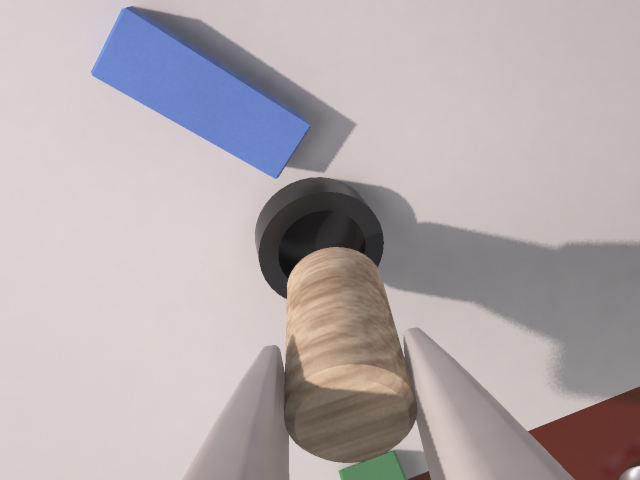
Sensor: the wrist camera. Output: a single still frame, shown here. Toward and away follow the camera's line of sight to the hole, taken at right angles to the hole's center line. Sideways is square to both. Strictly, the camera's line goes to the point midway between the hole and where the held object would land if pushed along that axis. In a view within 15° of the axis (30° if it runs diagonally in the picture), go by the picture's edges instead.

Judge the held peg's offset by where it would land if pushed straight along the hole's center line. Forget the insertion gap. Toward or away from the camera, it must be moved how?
Toward the camera

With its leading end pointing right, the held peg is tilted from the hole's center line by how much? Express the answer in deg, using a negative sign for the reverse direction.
+9

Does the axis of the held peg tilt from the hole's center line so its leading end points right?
yes

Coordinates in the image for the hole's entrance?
[322, 251]

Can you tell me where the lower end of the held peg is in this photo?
[334, 285]

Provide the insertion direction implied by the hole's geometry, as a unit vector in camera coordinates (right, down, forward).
[-0.20, -0.44, 0.88]

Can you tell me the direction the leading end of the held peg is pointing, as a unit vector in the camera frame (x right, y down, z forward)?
[-0.04, -0.47, 0.88]

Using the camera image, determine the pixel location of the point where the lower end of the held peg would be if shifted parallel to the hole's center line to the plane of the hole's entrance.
[324, 262]
